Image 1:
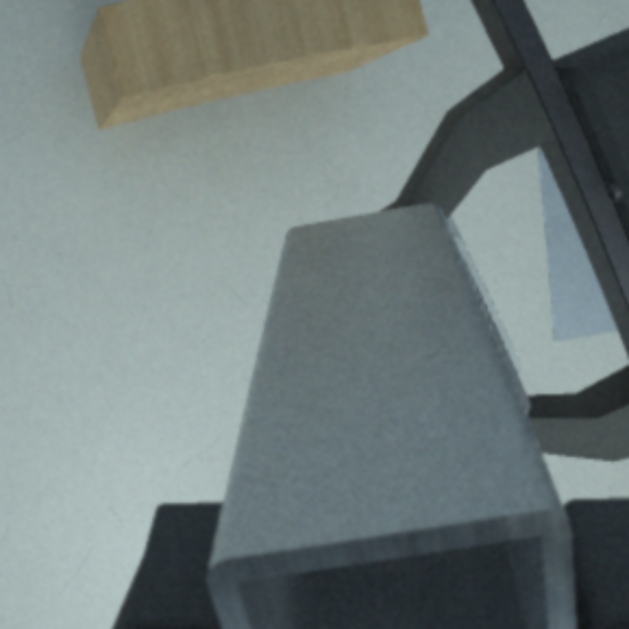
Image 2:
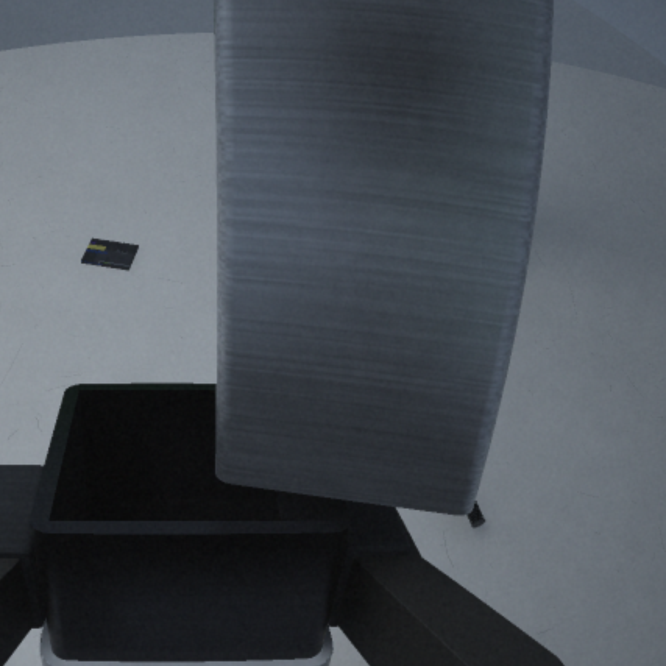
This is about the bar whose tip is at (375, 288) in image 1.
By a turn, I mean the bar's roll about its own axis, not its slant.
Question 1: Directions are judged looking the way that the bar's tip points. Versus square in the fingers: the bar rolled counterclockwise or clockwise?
counterclockwise
